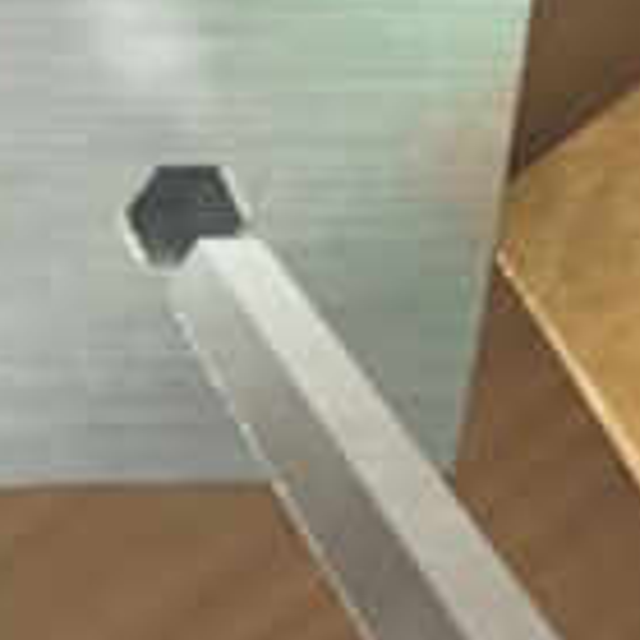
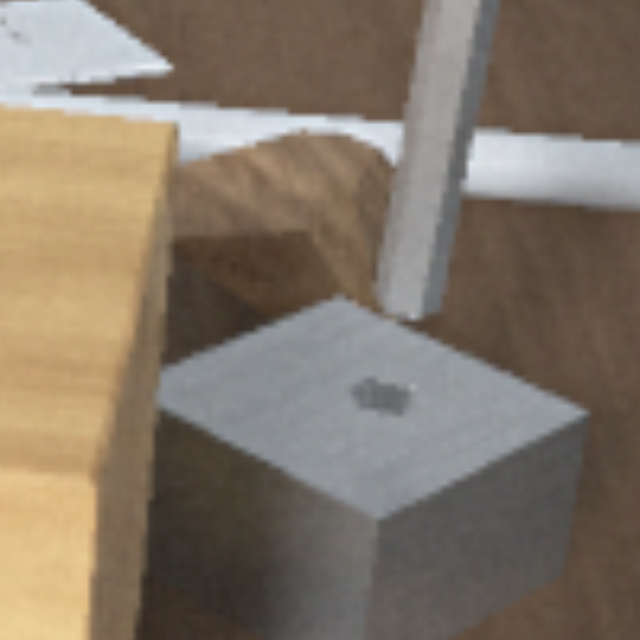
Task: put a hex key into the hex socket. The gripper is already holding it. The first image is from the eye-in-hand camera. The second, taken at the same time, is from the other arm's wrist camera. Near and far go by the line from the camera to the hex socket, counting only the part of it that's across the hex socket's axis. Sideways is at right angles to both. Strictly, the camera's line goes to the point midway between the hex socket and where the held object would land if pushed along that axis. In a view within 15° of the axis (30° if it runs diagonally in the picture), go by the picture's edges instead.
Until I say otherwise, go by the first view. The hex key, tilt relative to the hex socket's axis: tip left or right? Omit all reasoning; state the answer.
left

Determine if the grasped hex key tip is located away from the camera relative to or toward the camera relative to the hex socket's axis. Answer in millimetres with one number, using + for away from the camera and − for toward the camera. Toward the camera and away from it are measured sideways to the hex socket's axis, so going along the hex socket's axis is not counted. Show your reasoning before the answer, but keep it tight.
The first view: tip at [223, 287], hex socket at [184, 219]
The second view: tip at [406, 304], hex socket at [386, 396]
Let g be the gap along the axis, d the offset away from the first view's camera, and s the offset to the right in the first view
s ≈ 0.3 mm
In the first view it looks 3.8 mm out along the axis: 0.47 g + 0.88 d = 3.8
In the second view it looks 8.2 mm out along the axis: 0.89 g + 0.06 d - 0.45 s = 8.2
Solving: g = 9.4 mm, d = -0.7 mm
Answer: -0.7

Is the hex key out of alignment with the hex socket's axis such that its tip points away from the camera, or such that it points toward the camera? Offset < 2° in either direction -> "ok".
away
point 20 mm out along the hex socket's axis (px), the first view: [271, 411]
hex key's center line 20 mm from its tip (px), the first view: [347, 474]
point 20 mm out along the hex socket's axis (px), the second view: [412, 192]
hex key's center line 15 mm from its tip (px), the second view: [434, 154]
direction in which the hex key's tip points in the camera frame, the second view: [-0.11, 0.85, 0.51]
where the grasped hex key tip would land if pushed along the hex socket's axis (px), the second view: [393, 399]
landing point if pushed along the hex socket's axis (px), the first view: [184, 205]

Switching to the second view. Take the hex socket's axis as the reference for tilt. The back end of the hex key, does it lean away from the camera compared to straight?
No

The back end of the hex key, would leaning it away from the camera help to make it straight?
Yes
